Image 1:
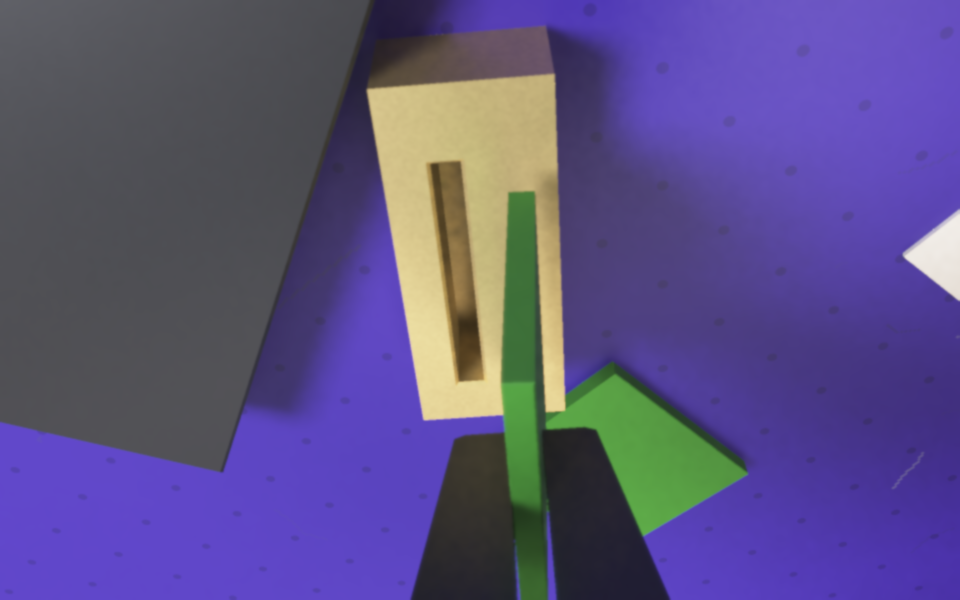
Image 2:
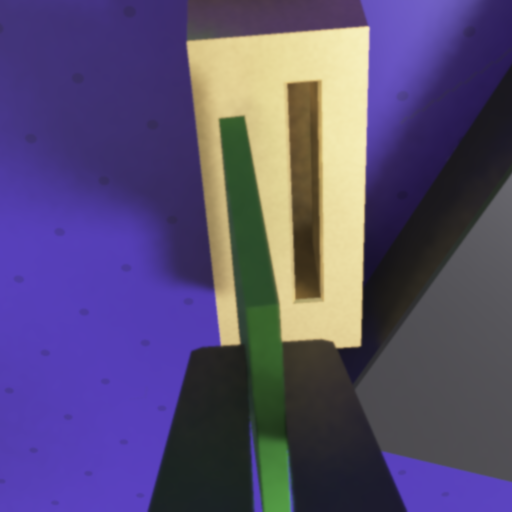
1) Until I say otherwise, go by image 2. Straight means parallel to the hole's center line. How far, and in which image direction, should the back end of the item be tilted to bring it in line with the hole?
4° to the left
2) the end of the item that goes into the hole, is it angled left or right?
left
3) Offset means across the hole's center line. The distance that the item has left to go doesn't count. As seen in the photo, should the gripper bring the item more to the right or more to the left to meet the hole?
It should bring it more to the right.
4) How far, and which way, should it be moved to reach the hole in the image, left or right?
10 mm right
